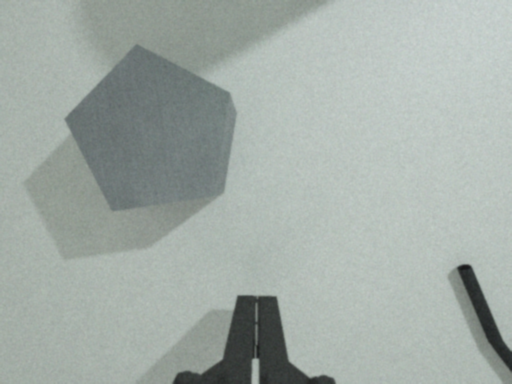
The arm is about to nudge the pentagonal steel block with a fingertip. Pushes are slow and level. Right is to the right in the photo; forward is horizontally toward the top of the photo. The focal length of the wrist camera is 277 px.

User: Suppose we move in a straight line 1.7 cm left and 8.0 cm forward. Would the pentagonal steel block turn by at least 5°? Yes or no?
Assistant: Yes

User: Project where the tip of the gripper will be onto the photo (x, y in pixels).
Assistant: (221, 137)

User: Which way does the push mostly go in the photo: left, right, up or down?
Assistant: up

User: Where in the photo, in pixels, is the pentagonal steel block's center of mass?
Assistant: (165, 139)
